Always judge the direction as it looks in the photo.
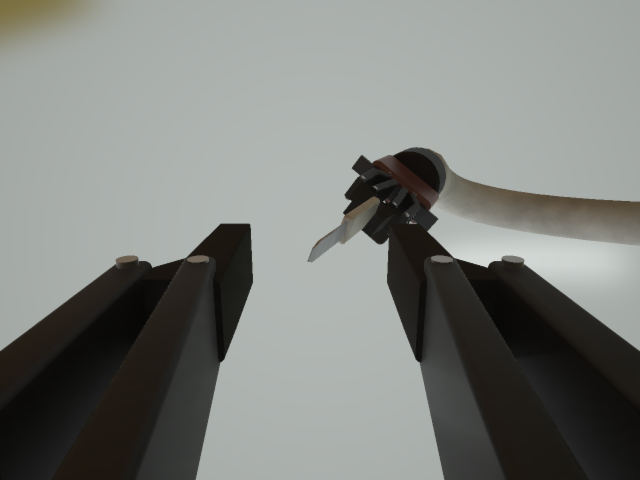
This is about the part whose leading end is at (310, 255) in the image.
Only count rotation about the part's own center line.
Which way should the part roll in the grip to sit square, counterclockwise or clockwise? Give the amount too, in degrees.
clockwise, 15 degrees
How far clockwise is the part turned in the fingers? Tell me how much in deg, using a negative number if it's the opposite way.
-15
